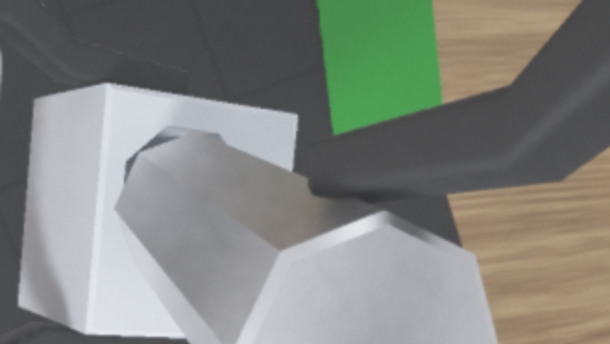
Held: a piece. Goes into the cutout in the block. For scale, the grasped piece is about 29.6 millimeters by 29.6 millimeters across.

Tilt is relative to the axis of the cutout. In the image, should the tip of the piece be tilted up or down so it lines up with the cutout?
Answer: down

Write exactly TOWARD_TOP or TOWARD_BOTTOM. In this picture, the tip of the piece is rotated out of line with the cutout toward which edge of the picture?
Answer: TOWARD_TOP

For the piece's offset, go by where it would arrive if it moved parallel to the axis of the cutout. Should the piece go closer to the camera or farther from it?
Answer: Farther

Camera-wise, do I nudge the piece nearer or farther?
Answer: farther

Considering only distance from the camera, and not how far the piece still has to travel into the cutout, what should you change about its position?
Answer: Move it farther from the camera

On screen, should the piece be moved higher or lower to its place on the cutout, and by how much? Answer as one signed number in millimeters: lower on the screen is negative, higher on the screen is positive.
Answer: +2 mm

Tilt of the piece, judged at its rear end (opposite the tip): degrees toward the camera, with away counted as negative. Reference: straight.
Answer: 13°

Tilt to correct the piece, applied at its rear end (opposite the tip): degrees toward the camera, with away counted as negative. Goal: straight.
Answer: -13°
